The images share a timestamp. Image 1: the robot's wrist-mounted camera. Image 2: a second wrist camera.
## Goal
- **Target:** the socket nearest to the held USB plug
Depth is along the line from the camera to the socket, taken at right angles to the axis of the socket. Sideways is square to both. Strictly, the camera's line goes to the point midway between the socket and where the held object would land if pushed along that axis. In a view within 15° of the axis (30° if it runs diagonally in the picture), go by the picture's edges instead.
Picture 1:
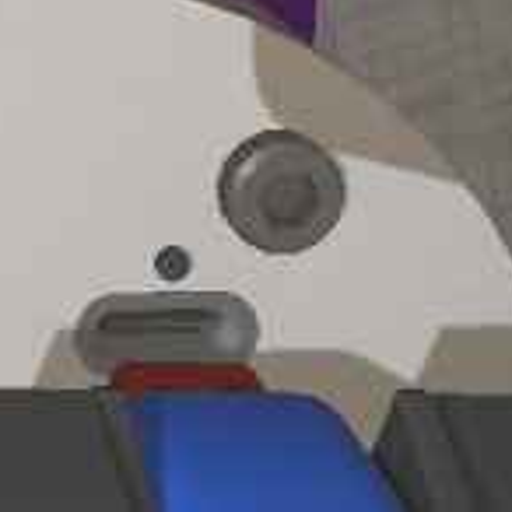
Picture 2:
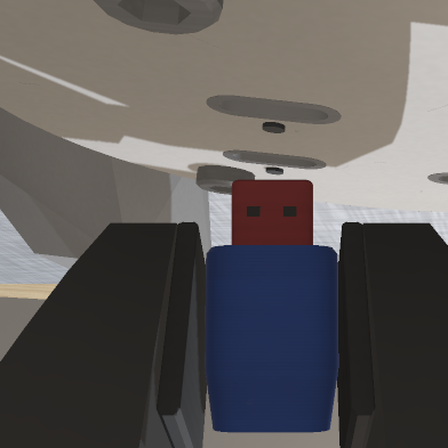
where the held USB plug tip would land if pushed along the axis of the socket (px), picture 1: (164, 357)
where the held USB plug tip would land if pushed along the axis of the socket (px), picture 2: (275, 156)
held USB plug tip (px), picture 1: (182, 380)
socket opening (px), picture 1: (166, 334)
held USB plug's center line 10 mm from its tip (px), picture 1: (238, 481)
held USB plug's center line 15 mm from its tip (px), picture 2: (271, 328)
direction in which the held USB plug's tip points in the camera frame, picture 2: [0.00, -1.00, 0.10]
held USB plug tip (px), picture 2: (272, 181)
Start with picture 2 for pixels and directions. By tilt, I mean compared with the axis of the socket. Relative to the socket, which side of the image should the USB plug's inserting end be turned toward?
Right
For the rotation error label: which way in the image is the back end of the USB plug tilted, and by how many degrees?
Right, 6°
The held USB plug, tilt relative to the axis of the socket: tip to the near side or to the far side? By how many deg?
1° to the far side
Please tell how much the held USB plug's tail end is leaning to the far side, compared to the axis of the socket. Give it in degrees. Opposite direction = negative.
-1
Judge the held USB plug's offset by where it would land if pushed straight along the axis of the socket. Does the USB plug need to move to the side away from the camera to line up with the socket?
Yes
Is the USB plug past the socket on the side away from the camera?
No
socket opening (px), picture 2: (274, 159)
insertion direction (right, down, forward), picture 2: [0.10, -0.99, 0.08]
